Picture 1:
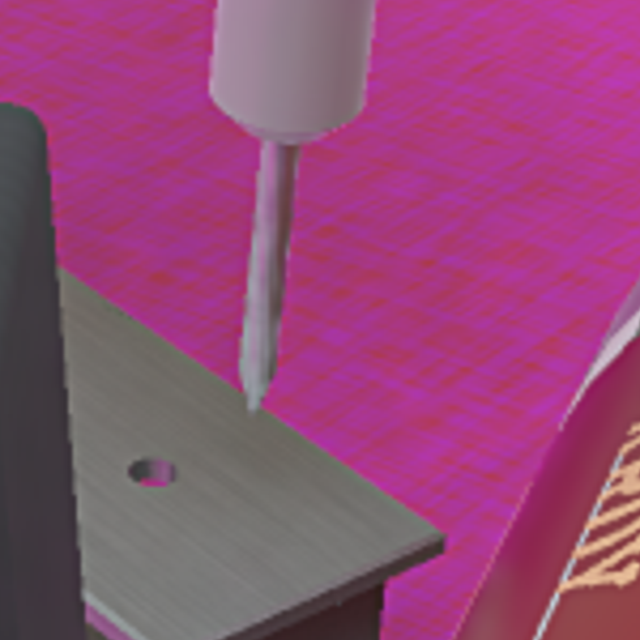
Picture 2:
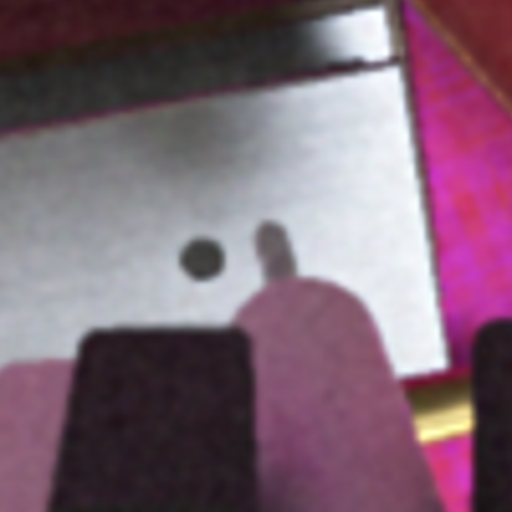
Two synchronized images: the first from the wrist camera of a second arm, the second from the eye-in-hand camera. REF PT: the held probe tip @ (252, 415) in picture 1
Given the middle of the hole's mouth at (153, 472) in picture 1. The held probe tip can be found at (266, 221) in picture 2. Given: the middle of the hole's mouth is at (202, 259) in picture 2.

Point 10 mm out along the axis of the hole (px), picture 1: (160, 351)
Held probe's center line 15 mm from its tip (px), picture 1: (272, 230)
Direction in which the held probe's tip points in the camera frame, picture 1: [-0.10, 0.84, 0.54]
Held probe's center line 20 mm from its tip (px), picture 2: (293, 320)
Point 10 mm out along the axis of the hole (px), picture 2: (205, 306)
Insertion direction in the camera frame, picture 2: [-0.04, -0.42, 0.91]
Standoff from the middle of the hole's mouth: 0.0061 m
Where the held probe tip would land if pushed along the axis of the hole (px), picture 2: (262, 195)
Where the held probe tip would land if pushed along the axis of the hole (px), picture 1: (247, 488)
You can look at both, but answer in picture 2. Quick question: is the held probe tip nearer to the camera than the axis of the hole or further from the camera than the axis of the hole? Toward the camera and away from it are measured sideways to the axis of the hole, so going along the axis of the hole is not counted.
Nearer
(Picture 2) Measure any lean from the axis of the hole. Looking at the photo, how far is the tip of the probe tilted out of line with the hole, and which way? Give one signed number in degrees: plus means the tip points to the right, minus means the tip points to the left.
-2.4°
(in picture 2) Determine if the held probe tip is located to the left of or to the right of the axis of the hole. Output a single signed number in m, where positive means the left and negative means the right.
-0.0050
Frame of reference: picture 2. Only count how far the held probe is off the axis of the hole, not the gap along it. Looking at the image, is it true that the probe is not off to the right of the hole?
No
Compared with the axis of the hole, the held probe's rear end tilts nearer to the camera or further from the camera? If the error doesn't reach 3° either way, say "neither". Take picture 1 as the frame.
neither
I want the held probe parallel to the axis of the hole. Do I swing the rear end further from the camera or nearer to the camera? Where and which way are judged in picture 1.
Further
